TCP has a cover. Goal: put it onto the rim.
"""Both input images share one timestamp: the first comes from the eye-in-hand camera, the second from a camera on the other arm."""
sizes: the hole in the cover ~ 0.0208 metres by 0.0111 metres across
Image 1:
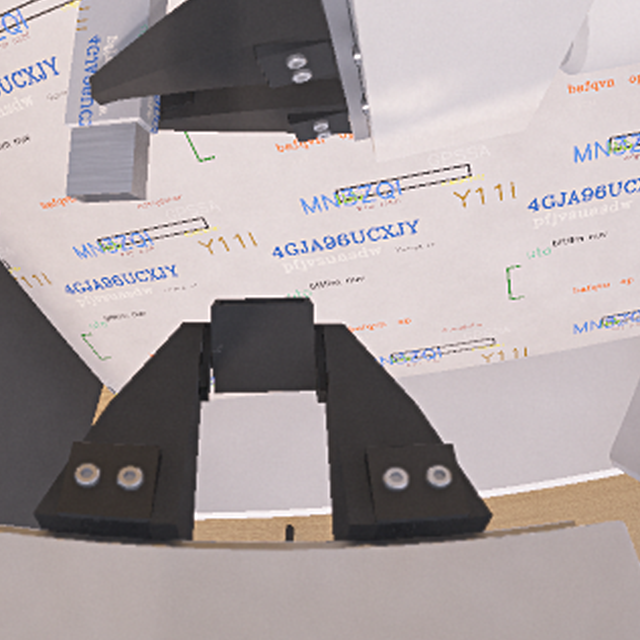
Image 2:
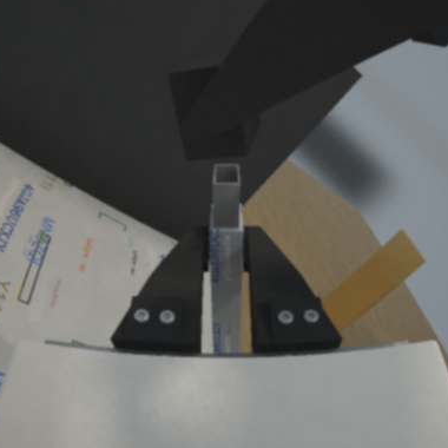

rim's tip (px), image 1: (106, 197)
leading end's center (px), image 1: (262, 300)
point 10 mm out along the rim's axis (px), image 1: (104, 233)
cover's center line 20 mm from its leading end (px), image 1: (264, 378)
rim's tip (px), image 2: (226, 173)
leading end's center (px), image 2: (227, 141)
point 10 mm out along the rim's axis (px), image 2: (226, 150)
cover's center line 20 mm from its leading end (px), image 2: (214, 67)
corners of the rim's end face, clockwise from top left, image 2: (214, 164), (238, 164), (240, 184), (212, 184)
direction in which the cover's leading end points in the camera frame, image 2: [0.15, 0.90, 0.40]
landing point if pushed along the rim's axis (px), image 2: (226, 232)
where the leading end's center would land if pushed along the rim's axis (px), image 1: (263, 190)
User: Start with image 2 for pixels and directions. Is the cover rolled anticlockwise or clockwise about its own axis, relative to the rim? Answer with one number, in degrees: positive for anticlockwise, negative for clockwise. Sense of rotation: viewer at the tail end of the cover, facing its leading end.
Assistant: -12
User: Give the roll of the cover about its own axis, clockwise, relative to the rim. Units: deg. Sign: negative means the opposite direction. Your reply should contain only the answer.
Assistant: +12
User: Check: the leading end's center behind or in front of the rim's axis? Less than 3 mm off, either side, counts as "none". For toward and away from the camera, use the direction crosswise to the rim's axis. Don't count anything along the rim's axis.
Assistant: in front
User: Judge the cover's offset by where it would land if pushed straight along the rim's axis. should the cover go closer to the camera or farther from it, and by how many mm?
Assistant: farther from the camera, 44.5 mm
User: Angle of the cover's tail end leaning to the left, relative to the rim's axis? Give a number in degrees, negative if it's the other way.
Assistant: +10
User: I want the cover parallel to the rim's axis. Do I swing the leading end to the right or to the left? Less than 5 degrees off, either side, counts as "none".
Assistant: left
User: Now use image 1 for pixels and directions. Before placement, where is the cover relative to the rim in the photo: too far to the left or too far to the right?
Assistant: It's too far to the right.
